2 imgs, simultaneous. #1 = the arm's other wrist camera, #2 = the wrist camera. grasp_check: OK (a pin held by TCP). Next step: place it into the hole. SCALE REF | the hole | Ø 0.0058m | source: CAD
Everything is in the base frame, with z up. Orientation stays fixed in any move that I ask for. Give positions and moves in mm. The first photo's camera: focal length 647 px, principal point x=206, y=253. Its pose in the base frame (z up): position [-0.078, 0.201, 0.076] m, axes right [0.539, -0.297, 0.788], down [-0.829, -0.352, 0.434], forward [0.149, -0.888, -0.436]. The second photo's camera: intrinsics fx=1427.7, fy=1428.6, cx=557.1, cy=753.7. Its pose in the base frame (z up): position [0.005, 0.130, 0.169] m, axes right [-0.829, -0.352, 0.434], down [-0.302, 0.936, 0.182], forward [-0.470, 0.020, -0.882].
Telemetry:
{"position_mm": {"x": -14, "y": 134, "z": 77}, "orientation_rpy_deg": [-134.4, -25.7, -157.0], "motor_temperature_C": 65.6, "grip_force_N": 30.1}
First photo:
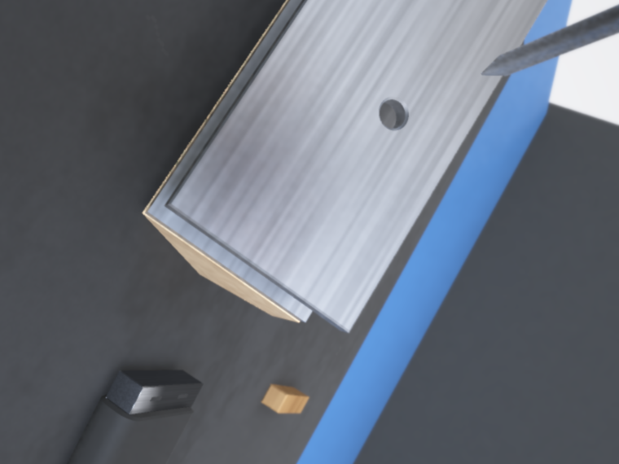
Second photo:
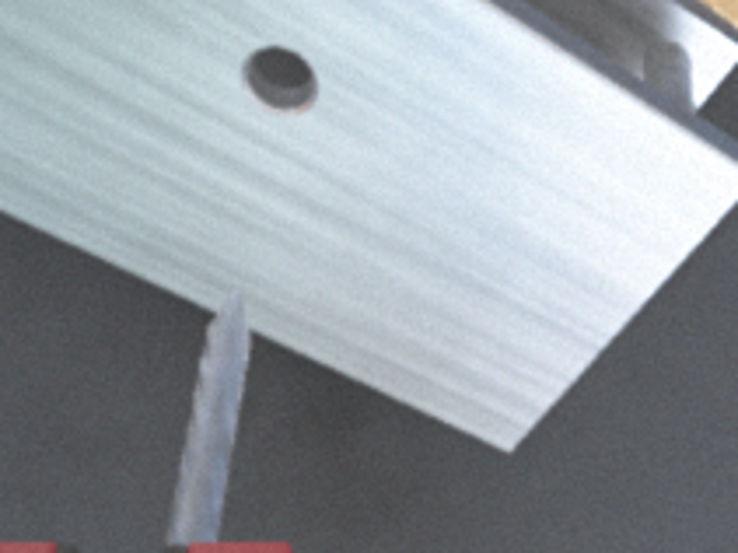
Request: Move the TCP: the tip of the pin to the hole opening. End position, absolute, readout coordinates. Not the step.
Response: {"x": -14, "y": 113, "z": 61}
